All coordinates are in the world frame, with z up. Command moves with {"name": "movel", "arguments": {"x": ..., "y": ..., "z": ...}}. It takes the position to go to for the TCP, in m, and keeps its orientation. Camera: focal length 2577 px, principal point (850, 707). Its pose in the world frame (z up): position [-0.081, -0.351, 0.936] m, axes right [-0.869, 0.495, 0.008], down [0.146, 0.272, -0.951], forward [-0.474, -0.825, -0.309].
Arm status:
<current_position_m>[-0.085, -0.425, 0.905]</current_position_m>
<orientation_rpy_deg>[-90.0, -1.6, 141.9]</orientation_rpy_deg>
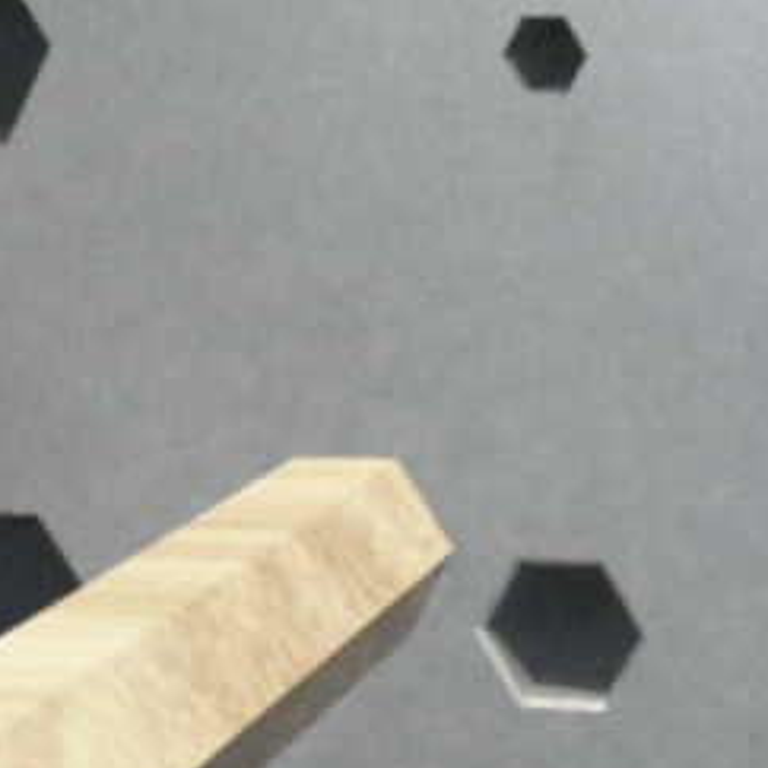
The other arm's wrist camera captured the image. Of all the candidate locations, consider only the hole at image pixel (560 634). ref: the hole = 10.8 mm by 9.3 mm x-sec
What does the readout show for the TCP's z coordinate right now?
0.905 m
